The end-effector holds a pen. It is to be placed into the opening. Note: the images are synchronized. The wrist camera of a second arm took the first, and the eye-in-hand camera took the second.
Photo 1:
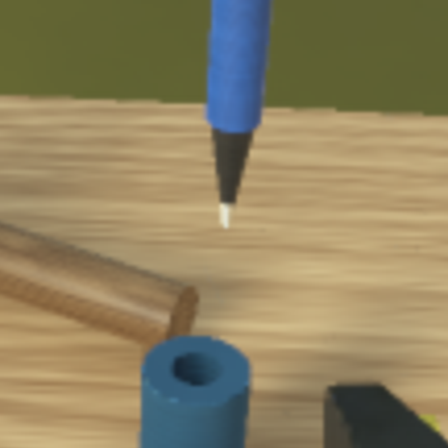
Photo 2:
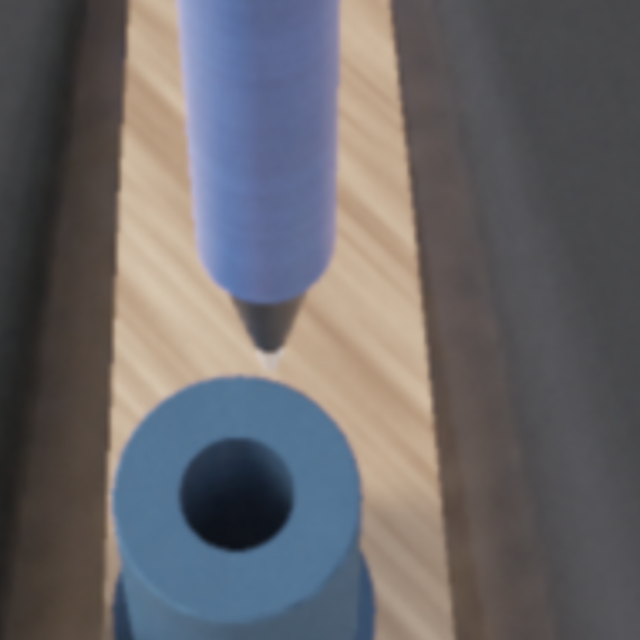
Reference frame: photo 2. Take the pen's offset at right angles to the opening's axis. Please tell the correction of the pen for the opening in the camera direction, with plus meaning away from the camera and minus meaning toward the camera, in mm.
+2.5 mm
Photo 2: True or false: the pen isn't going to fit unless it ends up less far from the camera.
False
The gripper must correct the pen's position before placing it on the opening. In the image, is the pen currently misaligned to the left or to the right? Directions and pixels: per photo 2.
To the right
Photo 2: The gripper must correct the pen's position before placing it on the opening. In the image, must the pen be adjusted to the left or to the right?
To the left
